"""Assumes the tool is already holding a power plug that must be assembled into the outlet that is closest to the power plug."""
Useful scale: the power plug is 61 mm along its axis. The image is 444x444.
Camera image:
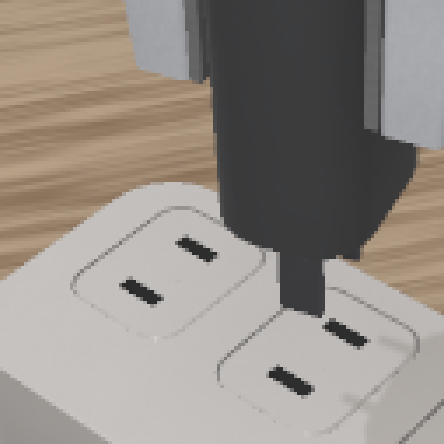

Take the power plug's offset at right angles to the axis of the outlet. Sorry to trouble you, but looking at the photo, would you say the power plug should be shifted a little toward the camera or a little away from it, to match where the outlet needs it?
toward

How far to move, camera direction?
1.7 mm toward the camera.

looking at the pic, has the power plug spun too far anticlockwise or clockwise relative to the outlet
anticlockwise
